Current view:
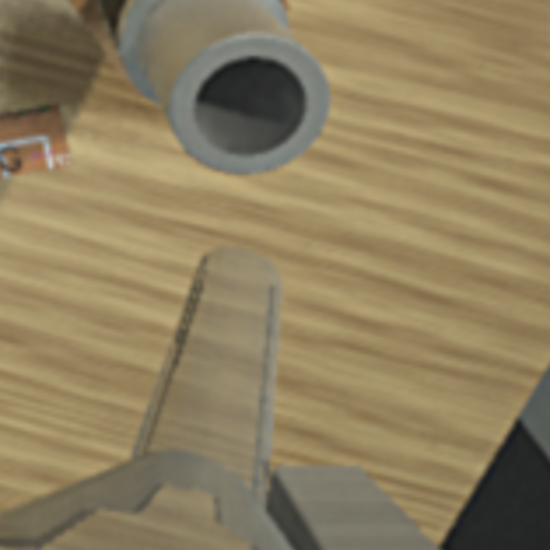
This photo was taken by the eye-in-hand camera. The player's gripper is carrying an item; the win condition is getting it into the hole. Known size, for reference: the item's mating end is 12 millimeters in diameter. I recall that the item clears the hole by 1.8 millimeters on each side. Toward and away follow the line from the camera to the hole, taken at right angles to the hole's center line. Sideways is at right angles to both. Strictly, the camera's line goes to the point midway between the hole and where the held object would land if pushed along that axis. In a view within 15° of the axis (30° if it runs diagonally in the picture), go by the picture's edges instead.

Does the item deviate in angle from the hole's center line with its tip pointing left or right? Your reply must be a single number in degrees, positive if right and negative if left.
19
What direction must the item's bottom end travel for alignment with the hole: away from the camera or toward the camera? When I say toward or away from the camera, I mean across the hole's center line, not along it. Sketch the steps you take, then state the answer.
Tip at (238, 281), hole at (249, 107)
Gap along the axis ≈ 28.8 mm
Pushed straight in, it lands at (186, 169)
Its miss has a component of 29.6 px away from the camera
Scale that way ≈ 6.2 px/mm
Offset = 29.6 / 6.2 = 4.8 mm
Final answer: toward
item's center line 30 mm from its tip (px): (200, 462)
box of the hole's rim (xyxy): [193, 56, 306, 155]
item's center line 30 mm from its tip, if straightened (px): (328, 478)
